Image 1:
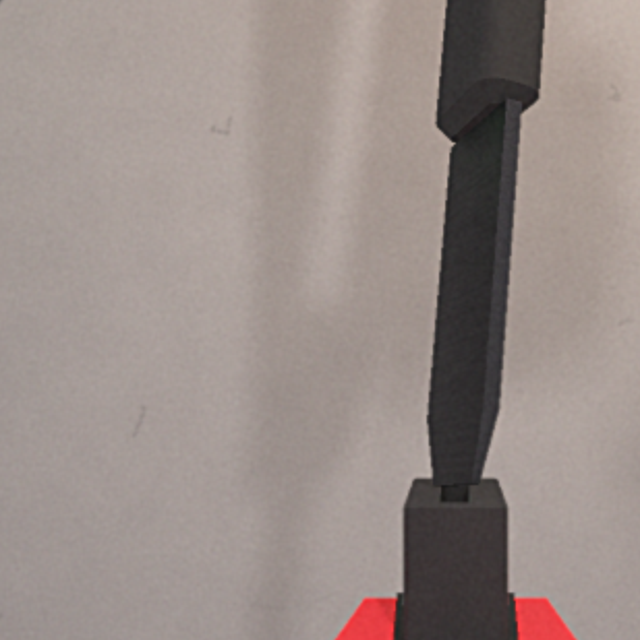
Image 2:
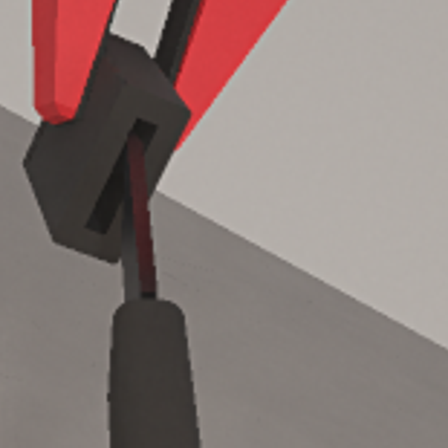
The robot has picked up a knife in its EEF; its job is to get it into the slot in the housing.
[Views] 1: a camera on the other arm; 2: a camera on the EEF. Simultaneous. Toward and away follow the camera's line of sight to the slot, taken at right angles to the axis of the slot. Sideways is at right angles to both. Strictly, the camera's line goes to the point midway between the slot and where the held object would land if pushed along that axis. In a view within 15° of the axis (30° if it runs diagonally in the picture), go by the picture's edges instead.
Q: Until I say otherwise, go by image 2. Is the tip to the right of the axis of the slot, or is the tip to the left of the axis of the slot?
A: right
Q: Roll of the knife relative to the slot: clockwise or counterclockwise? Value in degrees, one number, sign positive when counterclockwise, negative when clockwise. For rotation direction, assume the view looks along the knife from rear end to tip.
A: 24
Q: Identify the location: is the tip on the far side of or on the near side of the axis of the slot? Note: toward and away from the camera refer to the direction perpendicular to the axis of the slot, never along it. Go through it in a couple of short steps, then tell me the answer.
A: Image 2: tip at [128, 167], slot at [120, 177]
Image 1: tip at [455, 485], slot at [455, 491]
Let g be the gap along the axis, d the offset away from image 2's camera, and s the offset to the right in image 2
s ≈ 1.6 mm
In image 2 it looks -0.7 mm out along the axis: 0.4 g + 0.92 d - 0.01 s = -0.7
In image 1 it looks 0.7 mm out along the axis: 0.99 g + 0.08 d - 0.11 s = 0.7
Solving: g = 1.0 mm, d = -1.2 mm
Answer: near side
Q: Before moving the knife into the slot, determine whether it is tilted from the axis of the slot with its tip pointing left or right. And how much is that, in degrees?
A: right, 11 deg
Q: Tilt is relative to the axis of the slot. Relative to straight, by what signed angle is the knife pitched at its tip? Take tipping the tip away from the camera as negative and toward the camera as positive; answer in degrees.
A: +3°
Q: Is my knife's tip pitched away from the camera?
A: No.
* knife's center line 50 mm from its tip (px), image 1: [488, 72]
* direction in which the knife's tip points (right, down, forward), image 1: [-0.08, 0.98, -0.17]
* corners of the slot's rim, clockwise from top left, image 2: [137, 117], [158, 125], [105, 235], [84, 227]
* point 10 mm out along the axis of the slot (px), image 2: [135, 204]
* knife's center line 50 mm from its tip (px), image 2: [147, 386]
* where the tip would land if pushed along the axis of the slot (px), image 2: [127, 164]
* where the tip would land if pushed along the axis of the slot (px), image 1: [455, 493]
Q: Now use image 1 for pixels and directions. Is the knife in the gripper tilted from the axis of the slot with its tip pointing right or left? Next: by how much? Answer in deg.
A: left, 5 deg
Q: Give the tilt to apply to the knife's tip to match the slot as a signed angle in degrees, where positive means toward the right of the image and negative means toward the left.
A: +5°
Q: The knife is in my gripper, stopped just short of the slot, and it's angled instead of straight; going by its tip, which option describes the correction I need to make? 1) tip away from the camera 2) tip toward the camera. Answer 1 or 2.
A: 1
